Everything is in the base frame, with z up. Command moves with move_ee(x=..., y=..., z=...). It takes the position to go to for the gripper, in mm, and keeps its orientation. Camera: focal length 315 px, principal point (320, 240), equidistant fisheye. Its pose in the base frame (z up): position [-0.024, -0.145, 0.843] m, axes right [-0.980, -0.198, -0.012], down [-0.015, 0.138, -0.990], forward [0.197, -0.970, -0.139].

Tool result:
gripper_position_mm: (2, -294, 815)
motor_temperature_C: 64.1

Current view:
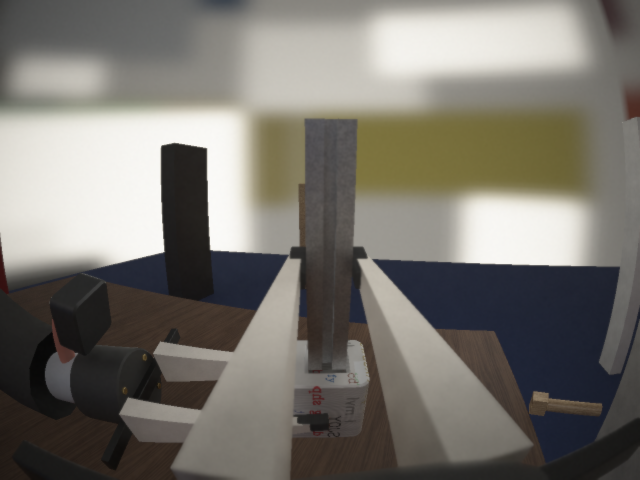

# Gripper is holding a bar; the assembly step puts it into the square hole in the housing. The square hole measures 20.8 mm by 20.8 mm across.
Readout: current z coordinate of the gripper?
815 mm
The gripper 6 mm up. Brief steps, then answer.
Now at (2, -294, 815)
Move by (0, 0, 6)
x: 2 + 0 = 2
y: -294 + 0 = -294
z: 815 + 6 = 821
Final answer: move_ee(x=2, y=-294, z=821)
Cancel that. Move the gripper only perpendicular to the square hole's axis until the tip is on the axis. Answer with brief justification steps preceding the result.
Now at (2, -294, 815)
Move by (0, -2, 0)
x: 2 + 0 = 2
y: -294 - 2 = -296
z: 815 + 0 = 815
Final answer: move_ee(x=2, y=-296, z=815)
